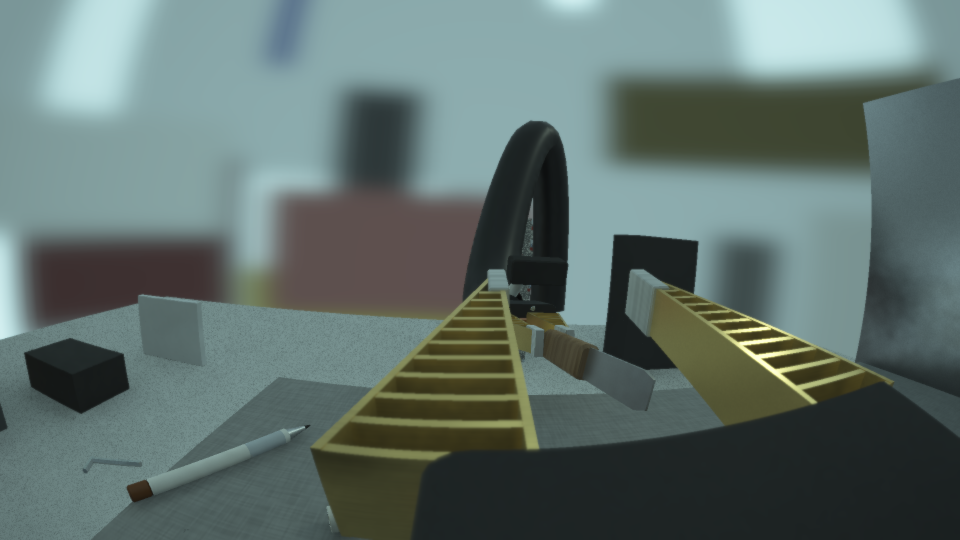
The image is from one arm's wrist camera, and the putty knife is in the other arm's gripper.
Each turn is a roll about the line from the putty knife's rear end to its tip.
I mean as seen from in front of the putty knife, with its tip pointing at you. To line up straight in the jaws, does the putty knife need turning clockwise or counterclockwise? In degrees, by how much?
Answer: counterclockwise, 11°
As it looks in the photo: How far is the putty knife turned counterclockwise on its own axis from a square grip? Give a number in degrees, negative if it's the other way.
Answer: -11
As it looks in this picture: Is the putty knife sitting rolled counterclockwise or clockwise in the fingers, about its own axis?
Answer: clockwise
